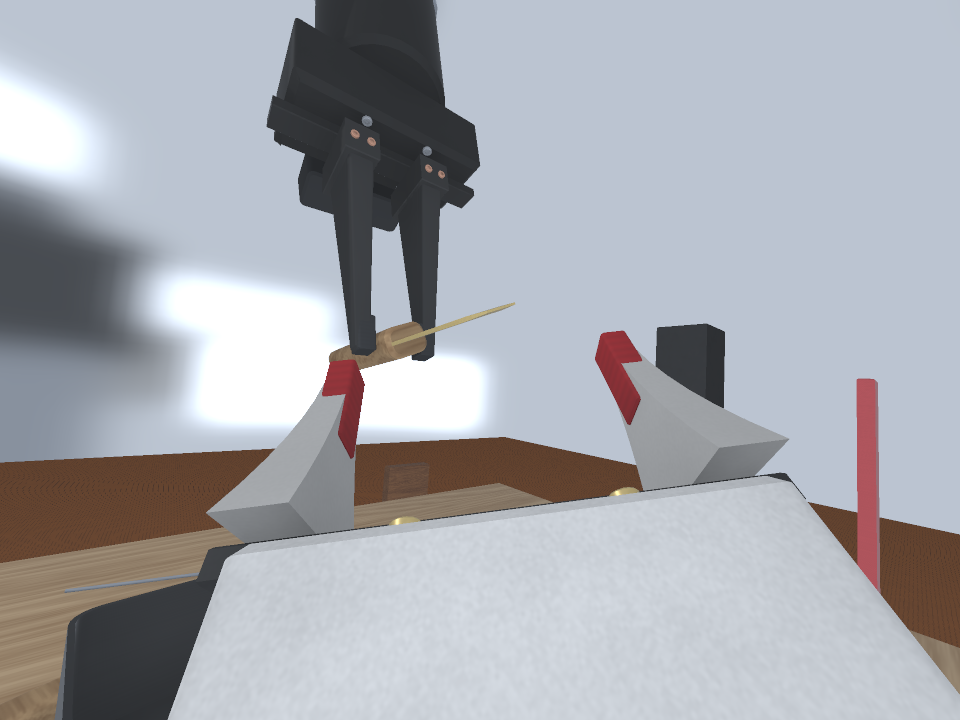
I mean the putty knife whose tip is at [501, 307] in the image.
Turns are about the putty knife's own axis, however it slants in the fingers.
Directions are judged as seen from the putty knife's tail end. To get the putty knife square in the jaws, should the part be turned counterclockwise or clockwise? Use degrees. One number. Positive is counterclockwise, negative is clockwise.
+22.7
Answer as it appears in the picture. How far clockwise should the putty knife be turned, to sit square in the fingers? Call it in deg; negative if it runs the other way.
+22.7
